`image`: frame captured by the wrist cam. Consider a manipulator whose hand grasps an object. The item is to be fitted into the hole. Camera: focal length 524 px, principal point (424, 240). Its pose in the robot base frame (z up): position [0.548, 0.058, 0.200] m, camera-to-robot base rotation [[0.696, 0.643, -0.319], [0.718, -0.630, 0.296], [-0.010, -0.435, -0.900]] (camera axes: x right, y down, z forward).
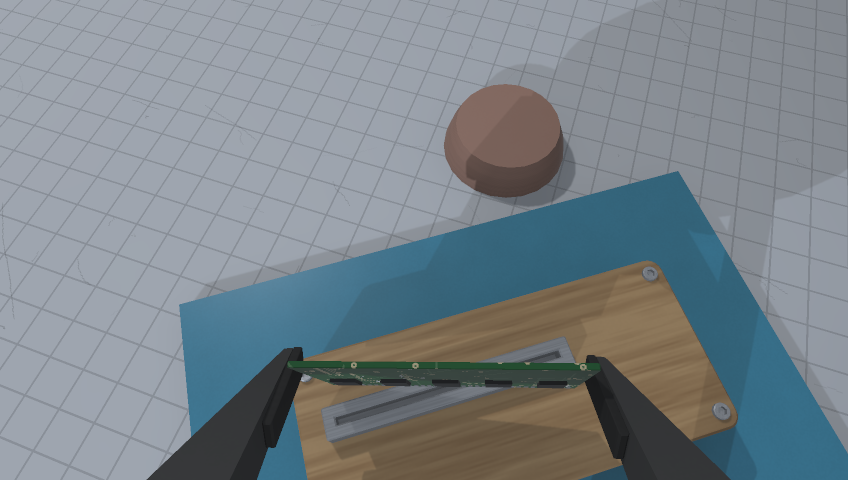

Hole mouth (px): (450, 386)
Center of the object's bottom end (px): (451, 383)
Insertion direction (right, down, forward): [0.01, 0.44, 0.90]
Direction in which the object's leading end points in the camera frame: [0.12, 0.36, 0.92]
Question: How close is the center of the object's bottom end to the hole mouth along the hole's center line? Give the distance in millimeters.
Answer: Unclear from nearly end-on: about 0 to 14 mm. A look from the side would settle it.
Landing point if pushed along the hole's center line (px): (450, 387)
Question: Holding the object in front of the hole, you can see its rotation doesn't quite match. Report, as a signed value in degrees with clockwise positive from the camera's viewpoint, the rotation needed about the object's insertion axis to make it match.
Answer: -18.0 degrees
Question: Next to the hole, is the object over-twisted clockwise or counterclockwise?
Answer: clockwise
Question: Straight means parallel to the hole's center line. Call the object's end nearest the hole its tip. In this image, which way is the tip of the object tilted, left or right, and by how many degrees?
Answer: Right, 6.4 degrees
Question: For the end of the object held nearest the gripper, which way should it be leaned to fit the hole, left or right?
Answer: right
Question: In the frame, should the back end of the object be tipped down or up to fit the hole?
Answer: up
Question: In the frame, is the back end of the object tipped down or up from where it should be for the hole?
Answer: down
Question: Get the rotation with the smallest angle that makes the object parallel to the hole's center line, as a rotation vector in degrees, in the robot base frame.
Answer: [-8, 1, 0]
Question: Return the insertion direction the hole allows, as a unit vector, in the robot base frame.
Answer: [0.00, 0.00, -1.00]
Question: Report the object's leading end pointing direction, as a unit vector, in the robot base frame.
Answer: [0.02, 0.13, -0.99]
